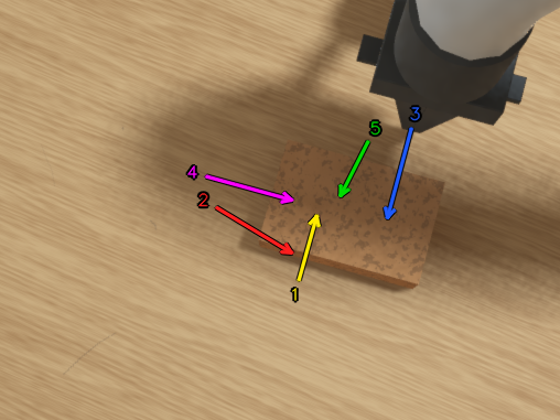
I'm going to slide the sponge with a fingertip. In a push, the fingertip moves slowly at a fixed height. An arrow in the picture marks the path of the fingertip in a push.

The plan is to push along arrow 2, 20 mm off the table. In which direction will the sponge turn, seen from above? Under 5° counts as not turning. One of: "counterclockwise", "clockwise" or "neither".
counterclockwise
